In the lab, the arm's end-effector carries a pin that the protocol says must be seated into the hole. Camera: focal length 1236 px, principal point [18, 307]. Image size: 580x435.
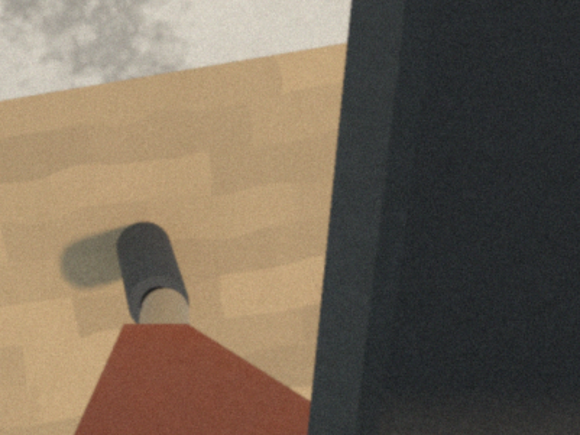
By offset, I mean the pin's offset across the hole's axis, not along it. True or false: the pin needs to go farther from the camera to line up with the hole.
True
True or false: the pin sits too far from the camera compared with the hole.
False
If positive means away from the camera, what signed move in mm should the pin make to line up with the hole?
+25 mm
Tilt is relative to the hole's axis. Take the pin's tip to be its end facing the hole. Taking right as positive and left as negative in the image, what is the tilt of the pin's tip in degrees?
2.4°
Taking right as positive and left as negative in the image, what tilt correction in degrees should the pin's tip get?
-2.4°
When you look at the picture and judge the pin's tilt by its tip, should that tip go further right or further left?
The tip should go further left.
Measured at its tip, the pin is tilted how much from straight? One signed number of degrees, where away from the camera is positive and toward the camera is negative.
+16.8°
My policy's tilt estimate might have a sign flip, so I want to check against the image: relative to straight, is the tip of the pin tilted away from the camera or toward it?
The tip is tilted away from the camera.
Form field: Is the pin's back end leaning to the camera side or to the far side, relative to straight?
The back end leans 16.8° to the camera side.
